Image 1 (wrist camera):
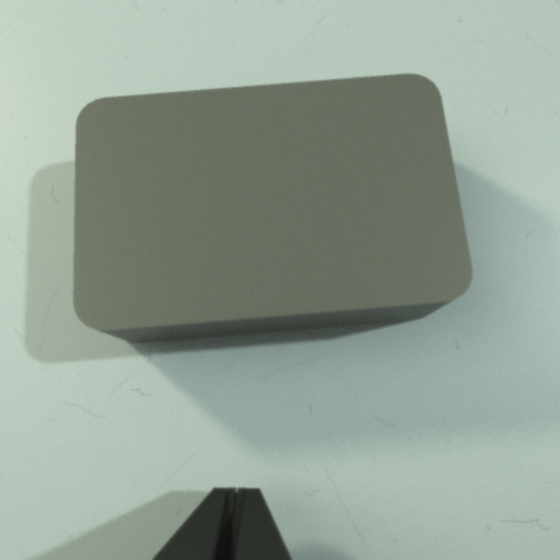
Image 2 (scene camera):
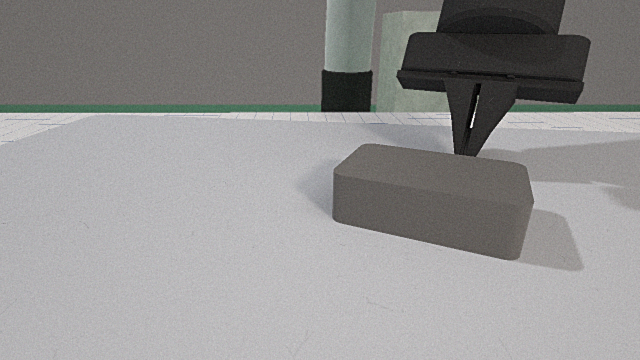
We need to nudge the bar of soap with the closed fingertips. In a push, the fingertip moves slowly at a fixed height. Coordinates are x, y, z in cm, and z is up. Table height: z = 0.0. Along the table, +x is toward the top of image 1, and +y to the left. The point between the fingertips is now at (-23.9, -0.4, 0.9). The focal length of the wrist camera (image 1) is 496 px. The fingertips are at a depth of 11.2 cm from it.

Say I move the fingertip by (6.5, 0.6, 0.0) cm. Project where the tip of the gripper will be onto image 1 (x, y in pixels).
(221, 242)

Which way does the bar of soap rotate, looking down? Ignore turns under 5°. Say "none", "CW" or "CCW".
CW
